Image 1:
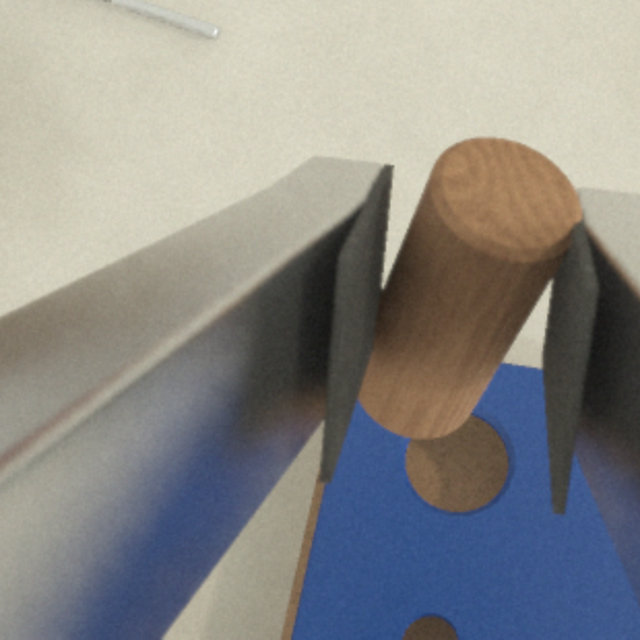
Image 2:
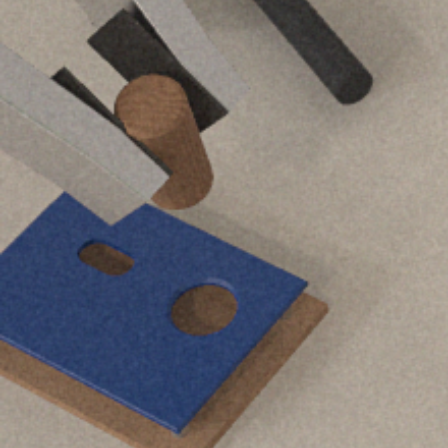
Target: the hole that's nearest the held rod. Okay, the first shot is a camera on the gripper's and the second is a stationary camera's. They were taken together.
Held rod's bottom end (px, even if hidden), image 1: [413, 383]
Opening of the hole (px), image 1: [457, 457]
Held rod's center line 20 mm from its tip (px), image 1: [456, 297]
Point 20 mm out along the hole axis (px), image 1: [464, 407]
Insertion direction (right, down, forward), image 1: [-0.03, 0.60, 0.80]
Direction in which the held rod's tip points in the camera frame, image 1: [-0.27, 0.66, 0.70]
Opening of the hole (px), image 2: [203, 306]
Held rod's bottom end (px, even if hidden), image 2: [180, 181]
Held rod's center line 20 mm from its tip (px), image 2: [165, 143]
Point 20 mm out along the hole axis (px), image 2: [192, 257]
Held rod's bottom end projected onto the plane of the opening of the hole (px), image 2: [202, 279]
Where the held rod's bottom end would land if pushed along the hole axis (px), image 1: [408, 485]
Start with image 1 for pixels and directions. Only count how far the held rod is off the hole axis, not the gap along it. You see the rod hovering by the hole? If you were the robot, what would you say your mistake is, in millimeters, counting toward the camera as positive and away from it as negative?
+5.3 mm
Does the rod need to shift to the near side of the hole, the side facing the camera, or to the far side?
far
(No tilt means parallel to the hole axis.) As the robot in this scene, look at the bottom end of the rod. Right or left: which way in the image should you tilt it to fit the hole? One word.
right
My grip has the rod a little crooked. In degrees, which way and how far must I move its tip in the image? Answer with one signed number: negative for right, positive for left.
-13°
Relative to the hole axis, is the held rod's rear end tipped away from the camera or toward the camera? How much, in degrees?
7° away
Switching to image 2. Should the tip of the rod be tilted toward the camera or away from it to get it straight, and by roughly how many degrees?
Toward the camera, 14°
